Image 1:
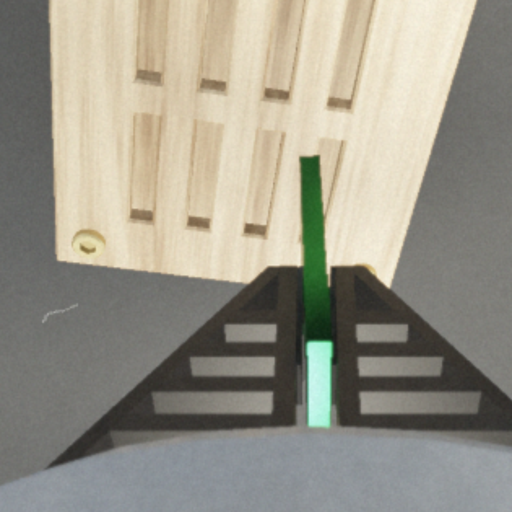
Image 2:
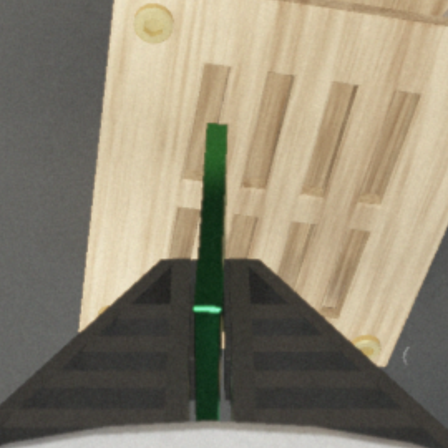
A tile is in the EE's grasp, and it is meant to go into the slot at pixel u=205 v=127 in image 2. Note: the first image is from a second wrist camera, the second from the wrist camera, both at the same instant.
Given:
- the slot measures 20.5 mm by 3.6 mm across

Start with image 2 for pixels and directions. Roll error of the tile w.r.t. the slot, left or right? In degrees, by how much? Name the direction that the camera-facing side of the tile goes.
left, 9.4 deg
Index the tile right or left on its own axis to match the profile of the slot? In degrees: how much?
right, 9.4 deg
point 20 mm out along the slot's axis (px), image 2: (205, 215)
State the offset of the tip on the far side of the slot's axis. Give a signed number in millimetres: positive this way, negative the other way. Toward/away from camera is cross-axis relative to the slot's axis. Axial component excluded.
+3.5
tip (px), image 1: (309, 209)
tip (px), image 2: (217, 180)
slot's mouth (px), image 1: (320, 194)
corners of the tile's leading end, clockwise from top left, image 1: (299, 154), (319, 154), (319, 258), (300, 259)
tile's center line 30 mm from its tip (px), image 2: (209, 334)
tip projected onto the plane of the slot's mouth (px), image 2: (216, 147)
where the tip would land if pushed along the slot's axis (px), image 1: (310, 176)
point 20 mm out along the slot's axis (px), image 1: (321, 282)
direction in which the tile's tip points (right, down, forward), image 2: [0.04, -0.67, 0.74]
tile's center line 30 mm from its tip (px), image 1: (317, 361)
